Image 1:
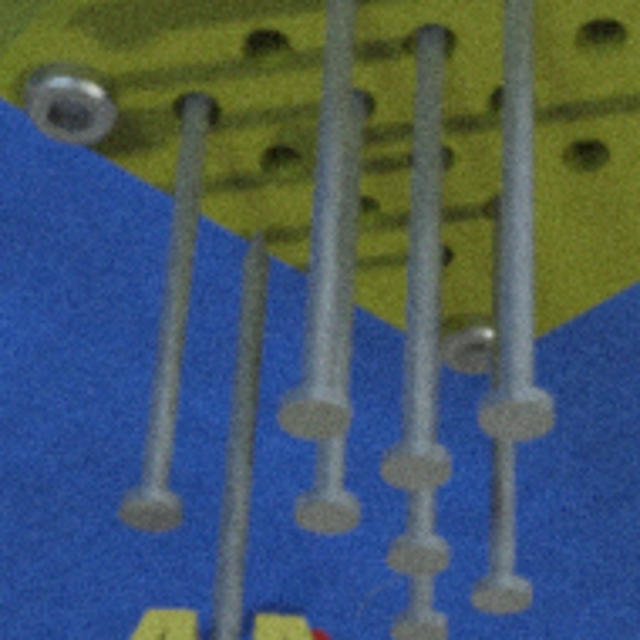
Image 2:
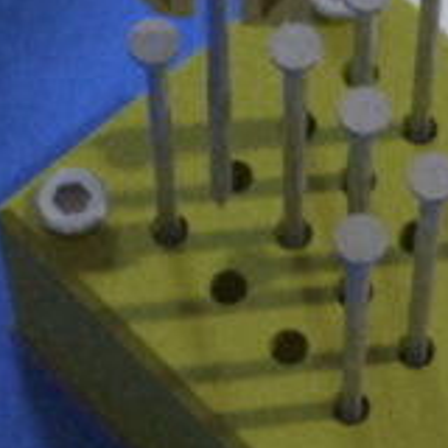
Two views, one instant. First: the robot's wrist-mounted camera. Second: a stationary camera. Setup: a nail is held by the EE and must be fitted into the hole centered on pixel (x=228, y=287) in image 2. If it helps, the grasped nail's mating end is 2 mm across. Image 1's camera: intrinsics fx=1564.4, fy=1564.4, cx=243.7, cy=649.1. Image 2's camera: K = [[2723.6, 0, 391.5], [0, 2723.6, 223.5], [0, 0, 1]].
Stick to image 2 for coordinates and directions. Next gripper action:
Tilt the nail's back end 2 deg toward the viewer, pivoting on its tip. Shift the nail 3 mm toward the viewer. Then guide it straight in.

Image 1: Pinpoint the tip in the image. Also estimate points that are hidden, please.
(259, 230)

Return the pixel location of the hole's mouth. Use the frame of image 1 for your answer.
(281, 162)

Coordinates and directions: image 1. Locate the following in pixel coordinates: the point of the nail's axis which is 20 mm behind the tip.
(240, 455)

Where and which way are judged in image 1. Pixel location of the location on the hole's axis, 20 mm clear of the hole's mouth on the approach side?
(263, 375)

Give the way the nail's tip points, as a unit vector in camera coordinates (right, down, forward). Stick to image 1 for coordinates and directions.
[0.07, -0.89, 0.45]

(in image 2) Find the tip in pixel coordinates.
(220, 208)

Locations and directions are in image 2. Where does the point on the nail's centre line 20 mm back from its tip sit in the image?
(218, 92)

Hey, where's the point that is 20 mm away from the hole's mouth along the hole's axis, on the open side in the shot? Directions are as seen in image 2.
(224, 189)

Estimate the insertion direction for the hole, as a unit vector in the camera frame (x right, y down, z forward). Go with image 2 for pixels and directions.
[-0.04, 0.45, 0.89]

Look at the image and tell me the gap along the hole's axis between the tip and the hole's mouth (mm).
10

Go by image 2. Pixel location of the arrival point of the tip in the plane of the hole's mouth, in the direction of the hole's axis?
(222, 254)

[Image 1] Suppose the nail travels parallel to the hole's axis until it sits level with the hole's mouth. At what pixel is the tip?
(268, 131)

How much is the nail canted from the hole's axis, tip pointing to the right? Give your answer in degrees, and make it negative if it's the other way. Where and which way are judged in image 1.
0

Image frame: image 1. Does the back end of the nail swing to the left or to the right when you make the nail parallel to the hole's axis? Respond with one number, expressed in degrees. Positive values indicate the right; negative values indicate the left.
0

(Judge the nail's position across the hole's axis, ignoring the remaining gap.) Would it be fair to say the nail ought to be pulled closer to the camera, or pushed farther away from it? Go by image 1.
pushed

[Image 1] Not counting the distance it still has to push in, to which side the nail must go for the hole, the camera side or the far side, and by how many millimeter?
To the far side, 3 mm.

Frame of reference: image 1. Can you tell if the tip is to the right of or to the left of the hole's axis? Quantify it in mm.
1 mm left

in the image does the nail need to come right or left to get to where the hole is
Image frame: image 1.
right
